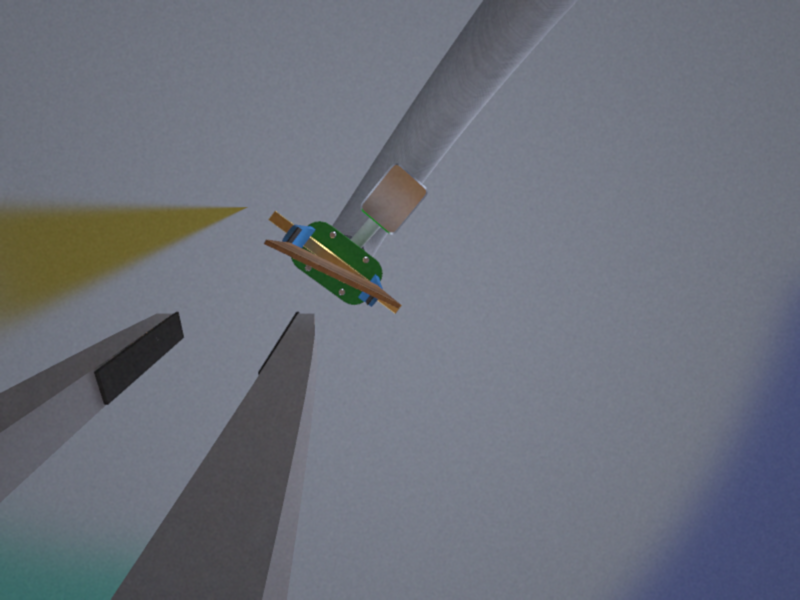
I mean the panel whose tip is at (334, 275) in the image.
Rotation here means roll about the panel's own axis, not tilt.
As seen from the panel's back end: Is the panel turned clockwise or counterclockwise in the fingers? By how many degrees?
11° clockwise
